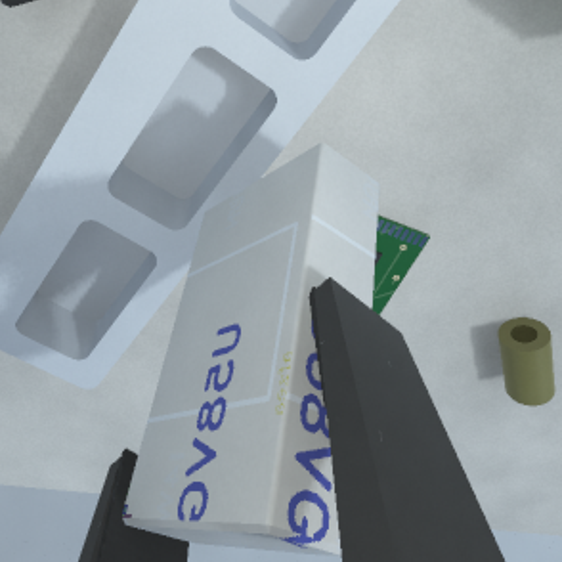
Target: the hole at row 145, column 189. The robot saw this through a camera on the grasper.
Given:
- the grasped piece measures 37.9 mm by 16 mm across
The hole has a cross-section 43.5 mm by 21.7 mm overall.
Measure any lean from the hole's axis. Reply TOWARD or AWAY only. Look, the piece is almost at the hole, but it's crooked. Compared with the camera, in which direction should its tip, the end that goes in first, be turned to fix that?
AWAY

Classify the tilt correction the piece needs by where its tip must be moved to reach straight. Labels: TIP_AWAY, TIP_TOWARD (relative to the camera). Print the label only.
TIP_AWAY

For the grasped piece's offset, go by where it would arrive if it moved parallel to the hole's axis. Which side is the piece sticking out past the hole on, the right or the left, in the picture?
right

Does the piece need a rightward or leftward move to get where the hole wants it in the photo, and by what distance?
Leftward, 21.9 mm

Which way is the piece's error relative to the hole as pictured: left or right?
Right

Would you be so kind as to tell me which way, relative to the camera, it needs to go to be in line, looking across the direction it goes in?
Toward the camera

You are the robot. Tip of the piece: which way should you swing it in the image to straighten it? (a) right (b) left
b

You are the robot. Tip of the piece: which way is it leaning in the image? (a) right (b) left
a

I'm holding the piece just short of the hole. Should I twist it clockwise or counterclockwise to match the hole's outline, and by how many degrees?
Counterclockwise, 7 degrees.
